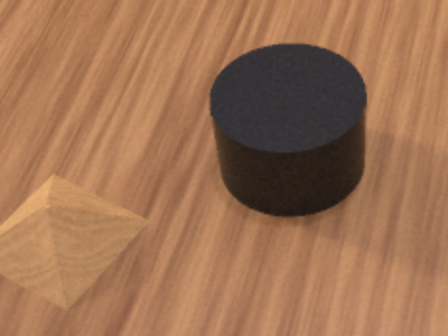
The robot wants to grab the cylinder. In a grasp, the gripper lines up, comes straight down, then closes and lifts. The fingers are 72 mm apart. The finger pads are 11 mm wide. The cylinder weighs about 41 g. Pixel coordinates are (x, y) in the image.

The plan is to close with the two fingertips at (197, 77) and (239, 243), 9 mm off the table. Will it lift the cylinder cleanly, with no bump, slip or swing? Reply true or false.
false
